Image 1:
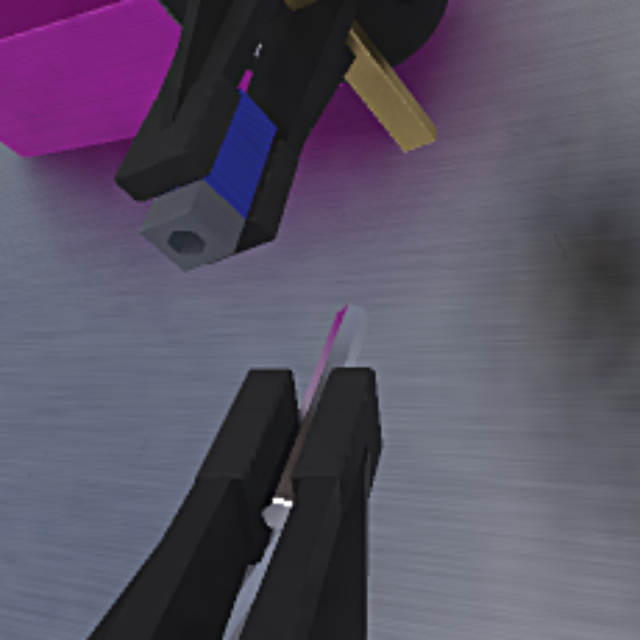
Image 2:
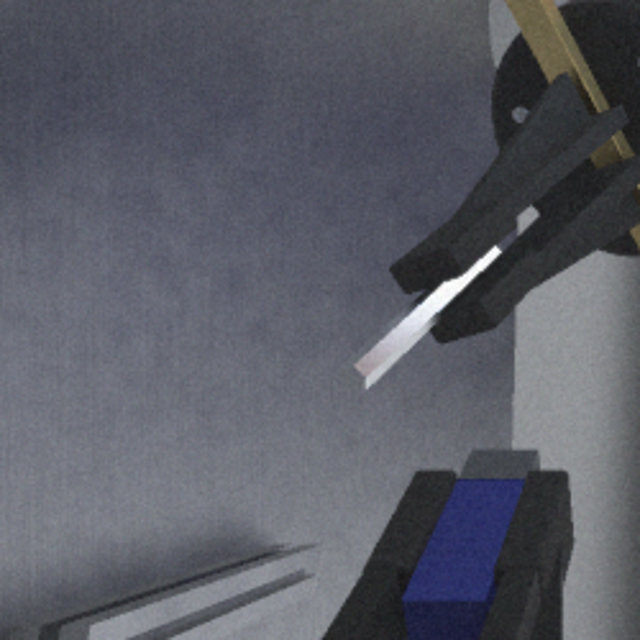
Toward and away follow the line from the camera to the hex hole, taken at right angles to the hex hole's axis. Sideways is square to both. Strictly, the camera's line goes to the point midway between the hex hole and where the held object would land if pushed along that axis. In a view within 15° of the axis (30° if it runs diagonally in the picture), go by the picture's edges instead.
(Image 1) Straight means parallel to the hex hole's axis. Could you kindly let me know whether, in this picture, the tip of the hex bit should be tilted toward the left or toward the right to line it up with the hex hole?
The tip should be tilted toward the left.
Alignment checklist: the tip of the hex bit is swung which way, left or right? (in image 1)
right
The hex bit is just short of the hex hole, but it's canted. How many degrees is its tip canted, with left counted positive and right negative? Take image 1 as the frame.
-7°
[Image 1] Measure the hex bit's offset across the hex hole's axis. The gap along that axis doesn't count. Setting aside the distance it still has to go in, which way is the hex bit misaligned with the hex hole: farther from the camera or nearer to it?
Farther
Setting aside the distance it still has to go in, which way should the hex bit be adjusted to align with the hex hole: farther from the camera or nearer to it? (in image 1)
Nearer
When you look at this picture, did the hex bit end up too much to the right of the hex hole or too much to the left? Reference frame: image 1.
right
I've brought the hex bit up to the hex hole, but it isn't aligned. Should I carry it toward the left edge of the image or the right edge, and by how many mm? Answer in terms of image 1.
The left edge, 31.3 mm
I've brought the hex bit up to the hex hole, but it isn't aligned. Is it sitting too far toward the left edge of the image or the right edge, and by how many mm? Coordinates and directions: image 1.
The right edge, 31.3 mm
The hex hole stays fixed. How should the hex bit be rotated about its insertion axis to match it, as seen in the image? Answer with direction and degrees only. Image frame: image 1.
counterclockwise 13 degrees
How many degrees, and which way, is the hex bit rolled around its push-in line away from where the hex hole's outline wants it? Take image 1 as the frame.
13° clockwise.
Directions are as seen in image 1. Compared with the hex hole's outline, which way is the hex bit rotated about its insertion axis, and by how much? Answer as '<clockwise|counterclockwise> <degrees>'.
clockwise 13
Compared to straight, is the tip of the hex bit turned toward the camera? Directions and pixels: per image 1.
No
